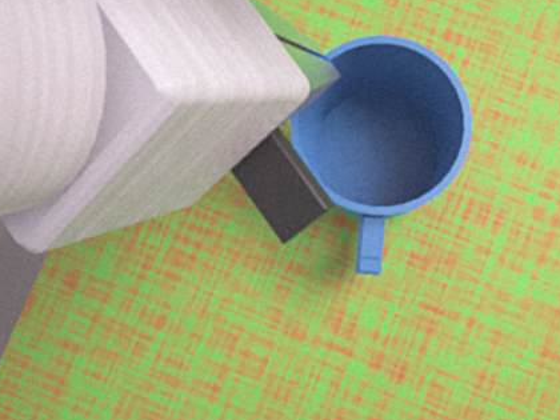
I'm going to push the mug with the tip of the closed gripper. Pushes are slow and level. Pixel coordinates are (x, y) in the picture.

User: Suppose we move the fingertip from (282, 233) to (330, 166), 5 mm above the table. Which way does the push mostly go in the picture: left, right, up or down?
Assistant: up

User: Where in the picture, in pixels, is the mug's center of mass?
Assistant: (377, 153)

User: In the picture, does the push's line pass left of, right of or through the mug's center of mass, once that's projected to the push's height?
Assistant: Left of it

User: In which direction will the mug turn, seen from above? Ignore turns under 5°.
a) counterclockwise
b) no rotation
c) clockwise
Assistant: c
